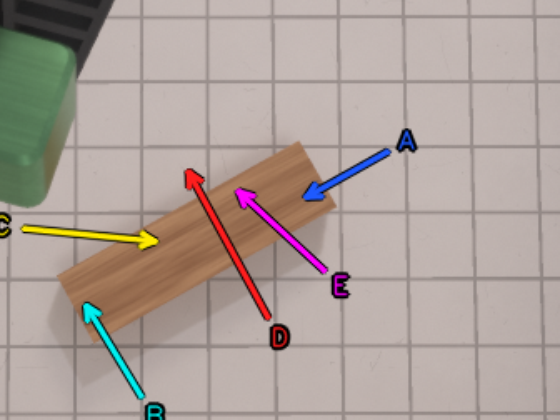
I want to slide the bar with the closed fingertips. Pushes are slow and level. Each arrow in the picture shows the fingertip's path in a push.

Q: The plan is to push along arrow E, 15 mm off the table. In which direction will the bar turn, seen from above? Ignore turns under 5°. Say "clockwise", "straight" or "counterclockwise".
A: counterclockwise
